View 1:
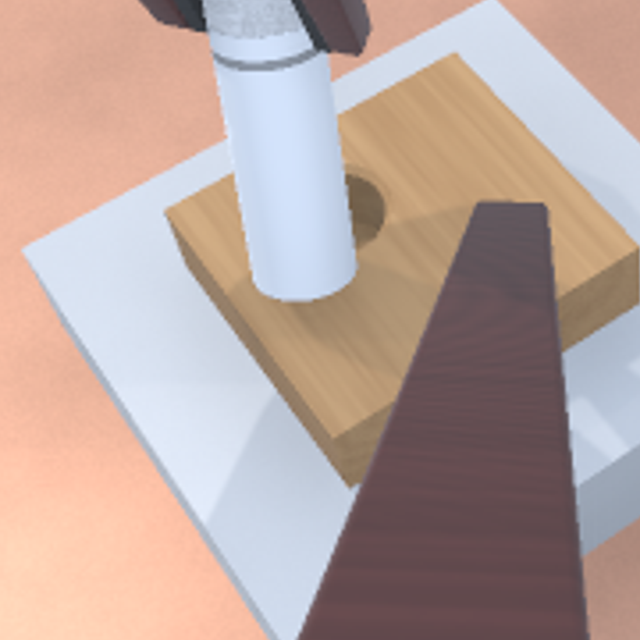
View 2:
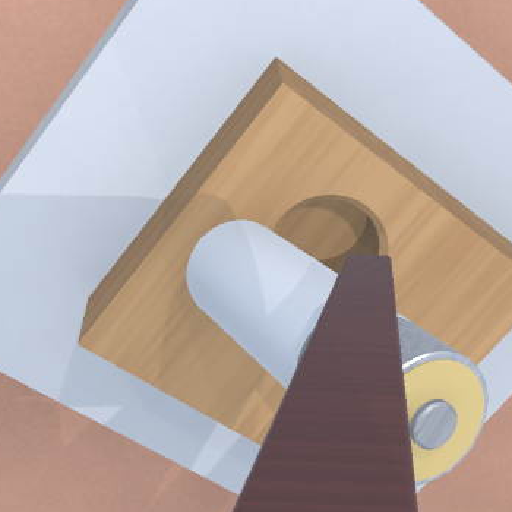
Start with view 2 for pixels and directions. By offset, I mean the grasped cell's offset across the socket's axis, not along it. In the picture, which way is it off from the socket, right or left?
left

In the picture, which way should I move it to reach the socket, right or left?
right

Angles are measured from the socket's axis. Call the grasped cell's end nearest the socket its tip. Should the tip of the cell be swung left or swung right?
It should be swung right.

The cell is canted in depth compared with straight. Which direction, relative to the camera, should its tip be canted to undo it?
Toward the camera
